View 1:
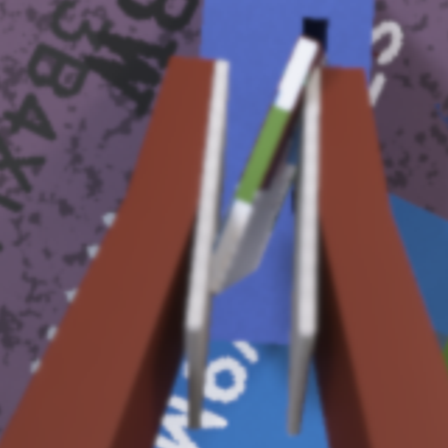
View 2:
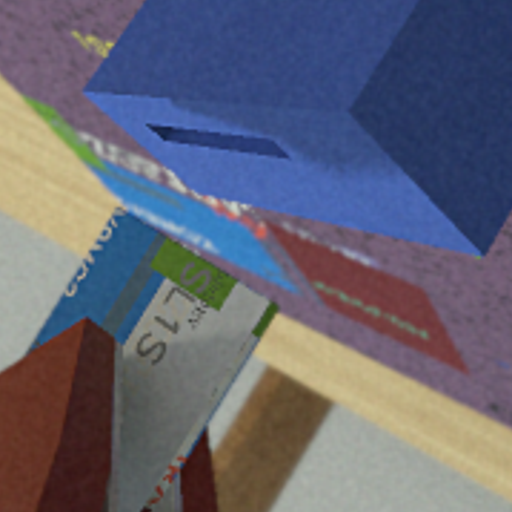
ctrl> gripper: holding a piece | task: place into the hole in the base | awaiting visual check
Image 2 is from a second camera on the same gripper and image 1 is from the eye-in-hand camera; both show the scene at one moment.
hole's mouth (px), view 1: (309,115)
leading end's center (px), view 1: (288,167)
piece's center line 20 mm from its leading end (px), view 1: (272,164)
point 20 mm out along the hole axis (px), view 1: (316,129)
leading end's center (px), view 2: (193,252)
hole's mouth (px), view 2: (212,140)
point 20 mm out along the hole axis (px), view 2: (113,289)
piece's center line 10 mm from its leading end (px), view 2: (143,333)
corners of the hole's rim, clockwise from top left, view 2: (145,123), (272,139), (292,159), (163,140)
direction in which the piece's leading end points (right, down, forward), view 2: [0.53, -0.85, 0.02]
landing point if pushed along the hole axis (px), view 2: (255,158)
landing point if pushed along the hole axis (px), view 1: (287,155)
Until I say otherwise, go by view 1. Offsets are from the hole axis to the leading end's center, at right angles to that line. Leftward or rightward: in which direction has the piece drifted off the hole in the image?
Leftward
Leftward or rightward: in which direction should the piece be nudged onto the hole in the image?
Rightward
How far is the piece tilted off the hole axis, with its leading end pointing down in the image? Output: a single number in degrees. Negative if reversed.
8.0
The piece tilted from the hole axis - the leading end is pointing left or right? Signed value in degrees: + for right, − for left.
5.8
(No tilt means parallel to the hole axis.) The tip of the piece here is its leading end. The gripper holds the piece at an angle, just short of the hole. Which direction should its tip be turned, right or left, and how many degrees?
Left, 5.8 degrees
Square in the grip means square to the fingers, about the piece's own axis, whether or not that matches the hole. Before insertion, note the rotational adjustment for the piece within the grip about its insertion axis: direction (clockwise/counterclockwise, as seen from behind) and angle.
Counterclockwise, 19.3°
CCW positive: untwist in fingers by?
+19.3°
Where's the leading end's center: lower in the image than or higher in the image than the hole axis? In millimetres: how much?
lower, 5.1 mm
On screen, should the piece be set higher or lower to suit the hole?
higher
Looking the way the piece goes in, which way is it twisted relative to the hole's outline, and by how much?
Clockwise, 18.9°
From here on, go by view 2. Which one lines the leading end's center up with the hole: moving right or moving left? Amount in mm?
left, 5.0 mm
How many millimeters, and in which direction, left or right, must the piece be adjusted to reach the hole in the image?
5.0 mm, left
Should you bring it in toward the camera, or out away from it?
Out away from it
